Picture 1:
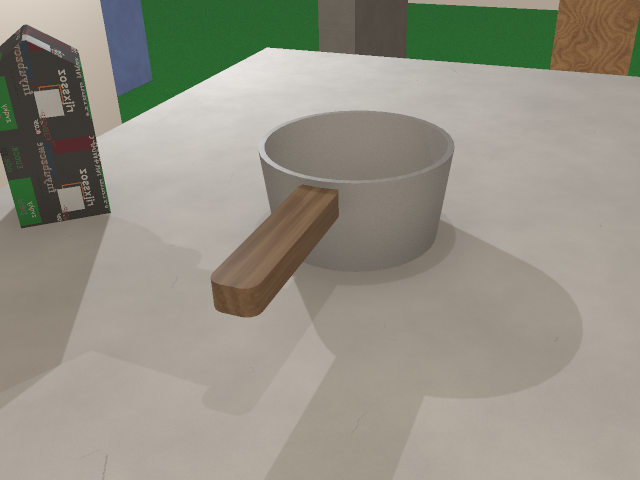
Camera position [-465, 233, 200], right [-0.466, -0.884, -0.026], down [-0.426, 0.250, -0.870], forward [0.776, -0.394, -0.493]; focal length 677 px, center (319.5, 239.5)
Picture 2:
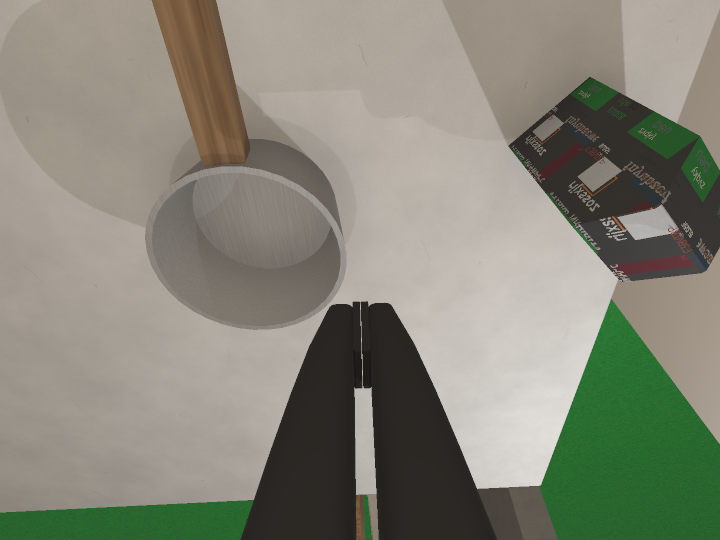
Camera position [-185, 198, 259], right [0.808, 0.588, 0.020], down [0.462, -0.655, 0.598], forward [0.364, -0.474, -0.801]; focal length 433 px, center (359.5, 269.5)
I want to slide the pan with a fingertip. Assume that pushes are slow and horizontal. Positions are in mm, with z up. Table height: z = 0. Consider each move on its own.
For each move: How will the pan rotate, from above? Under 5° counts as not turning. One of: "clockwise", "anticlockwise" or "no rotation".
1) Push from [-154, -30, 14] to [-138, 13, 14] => anticlockwise
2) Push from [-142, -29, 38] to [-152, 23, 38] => no rotation
